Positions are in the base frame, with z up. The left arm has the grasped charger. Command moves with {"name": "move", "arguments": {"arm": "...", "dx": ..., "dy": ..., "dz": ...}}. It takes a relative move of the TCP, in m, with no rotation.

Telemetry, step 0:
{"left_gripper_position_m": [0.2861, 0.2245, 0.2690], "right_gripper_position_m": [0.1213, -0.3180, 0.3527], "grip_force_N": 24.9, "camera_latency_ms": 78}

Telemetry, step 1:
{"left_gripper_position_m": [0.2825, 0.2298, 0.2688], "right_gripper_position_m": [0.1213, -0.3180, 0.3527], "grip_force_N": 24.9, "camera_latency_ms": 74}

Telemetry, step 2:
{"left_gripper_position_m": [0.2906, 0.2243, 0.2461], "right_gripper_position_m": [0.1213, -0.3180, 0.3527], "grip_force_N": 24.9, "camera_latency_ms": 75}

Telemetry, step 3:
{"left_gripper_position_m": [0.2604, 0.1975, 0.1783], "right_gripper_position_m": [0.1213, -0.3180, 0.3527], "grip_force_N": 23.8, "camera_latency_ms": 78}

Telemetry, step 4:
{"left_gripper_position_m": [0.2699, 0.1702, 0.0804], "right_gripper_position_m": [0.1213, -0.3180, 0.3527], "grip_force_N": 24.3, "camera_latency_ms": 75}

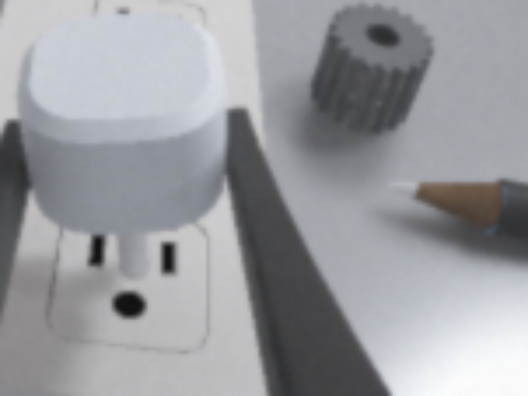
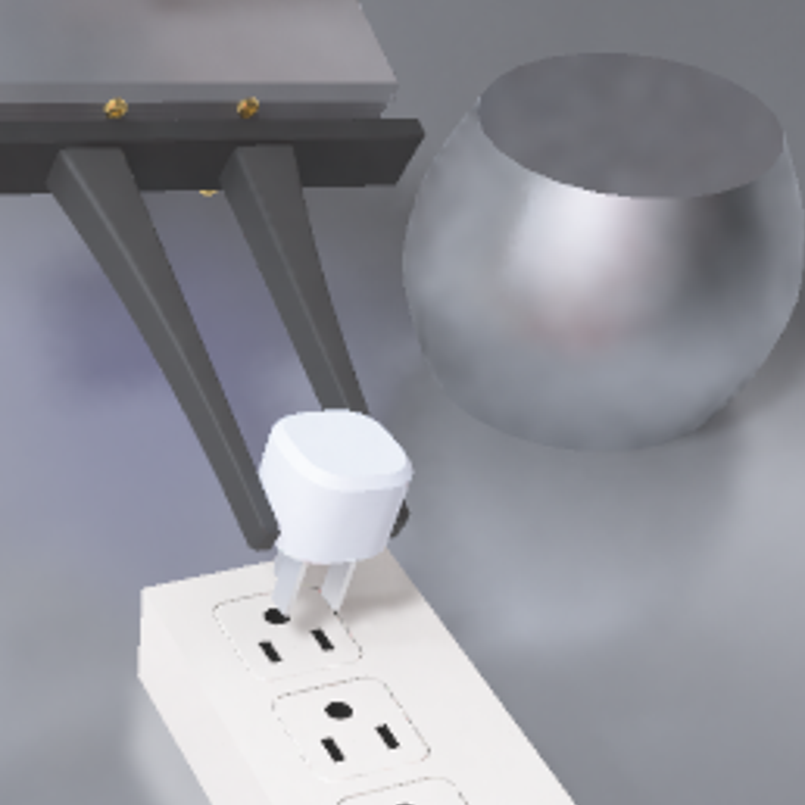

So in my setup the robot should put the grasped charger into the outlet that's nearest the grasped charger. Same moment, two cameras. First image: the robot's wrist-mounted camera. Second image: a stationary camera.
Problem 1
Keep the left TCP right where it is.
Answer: {"name": "move", "arguments": {"arm": "left", "dx": 0.0000, "dy": 0.0000, "dz": 0.0000}}

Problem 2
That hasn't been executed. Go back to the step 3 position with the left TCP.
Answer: {"name": "move", "arguments": {"arm": "left", "dx": -0.0095, "dy": 0.0273, "dz": 0.0979}}
